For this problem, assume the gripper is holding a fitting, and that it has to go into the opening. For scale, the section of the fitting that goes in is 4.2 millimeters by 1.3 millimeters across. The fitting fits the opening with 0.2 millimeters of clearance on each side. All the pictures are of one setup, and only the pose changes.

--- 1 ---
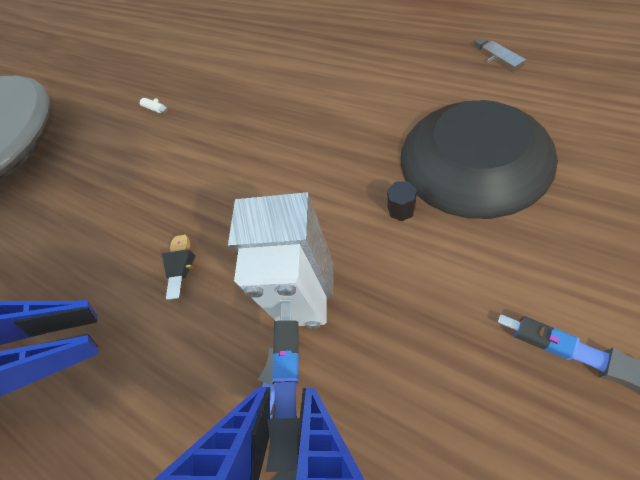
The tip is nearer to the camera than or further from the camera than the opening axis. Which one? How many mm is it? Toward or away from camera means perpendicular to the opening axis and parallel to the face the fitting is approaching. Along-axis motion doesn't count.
Further, 1.6 mm

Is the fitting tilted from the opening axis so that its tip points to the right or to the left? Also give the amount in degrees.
Left, 3 degrees

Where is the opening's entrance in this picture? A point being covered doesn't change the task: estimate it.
(285, 299)

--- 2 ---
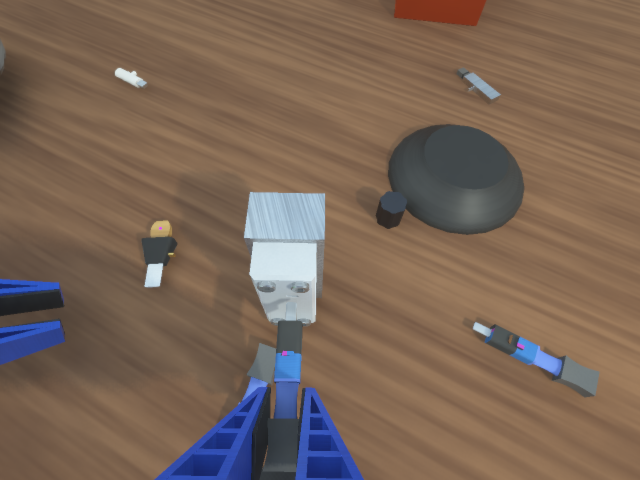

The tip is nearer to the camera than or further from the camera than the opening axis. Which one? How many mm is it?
0.0 mm

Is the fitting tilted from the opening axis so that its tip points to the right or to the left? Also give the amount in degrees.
0 degrees

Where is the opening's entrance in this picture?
(292, 296)

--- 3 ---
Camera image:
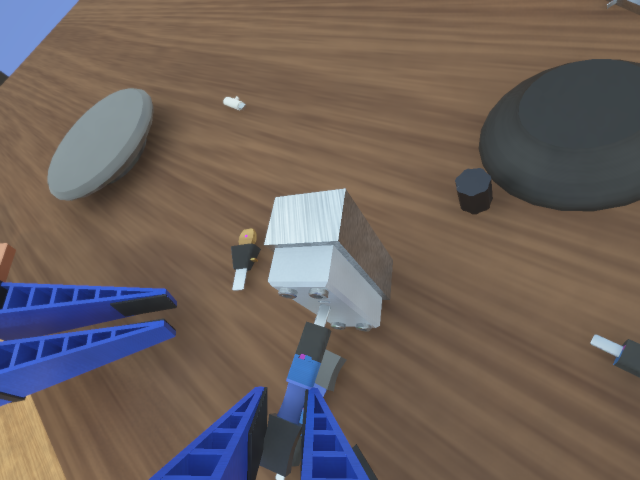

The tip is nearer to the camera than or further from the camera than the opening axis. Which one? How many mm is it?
Further, 1.5 mm

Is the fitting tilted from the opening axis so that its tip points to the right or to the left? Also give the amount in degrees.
Right, 10 degrees

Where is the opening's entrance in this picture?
(324, 301)

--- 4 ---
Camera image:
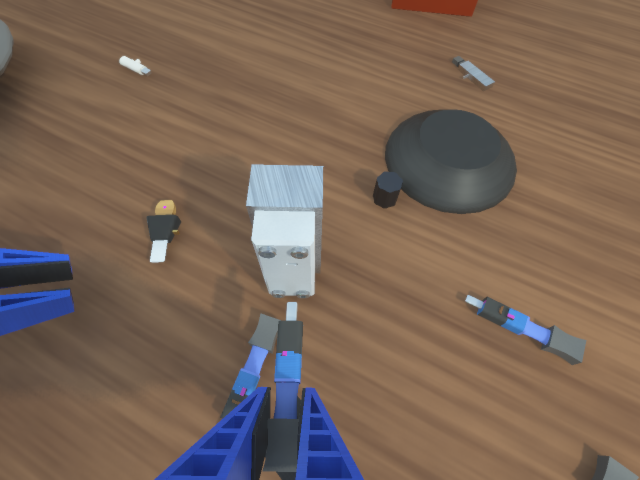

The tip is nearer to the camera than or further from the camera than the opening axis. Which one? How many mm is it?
Nearer, 0.8 mm

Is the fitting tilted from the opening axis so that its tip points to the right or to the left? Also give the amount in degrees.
0 degrees

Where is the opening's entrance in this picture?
(291, 264)

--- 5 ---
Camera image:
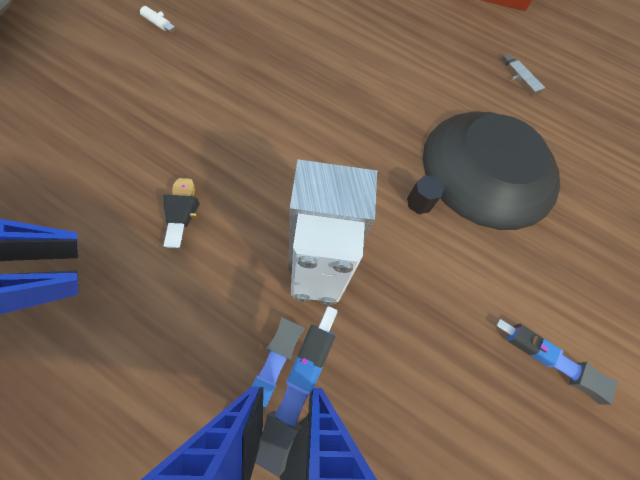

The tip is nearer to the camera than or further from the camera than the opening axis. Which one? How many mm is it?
Nearer, 1.1 mm

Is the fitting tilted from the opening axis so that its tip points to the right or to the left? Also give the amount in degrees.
Right, 18 degrees

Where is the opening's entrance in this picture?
(328, 274)
